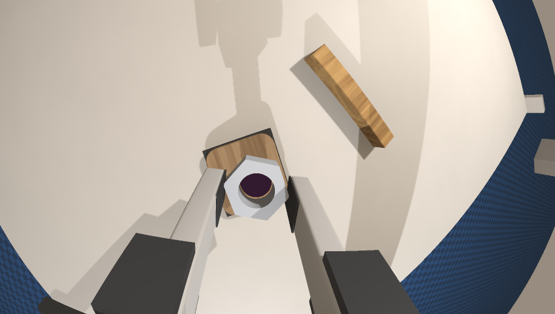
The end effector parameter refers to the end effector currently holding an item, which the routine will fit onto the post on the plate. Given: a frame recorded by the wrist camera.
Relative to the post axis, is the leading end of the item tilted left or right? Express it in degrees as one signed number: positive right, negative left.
0.0
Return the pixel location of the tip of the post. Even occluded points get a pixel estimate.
[256, 182]
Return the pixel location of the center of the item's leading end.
[256, 183]
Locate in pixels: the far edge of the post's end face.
[256, 196]
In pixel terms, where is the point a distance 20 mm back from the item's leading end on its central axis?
[256, 191]
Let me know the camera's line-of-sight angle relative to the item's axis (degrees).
15.1 deg
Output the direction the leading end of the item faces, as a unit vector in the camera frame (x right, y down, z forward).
[-0.10, -0.16, 0.98]
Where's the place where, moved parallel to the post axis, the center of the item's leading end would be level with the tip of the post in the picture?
[256, 182]
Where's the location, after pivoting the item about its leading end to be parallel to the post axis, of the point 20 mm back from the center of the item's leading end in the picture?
[256, 191]
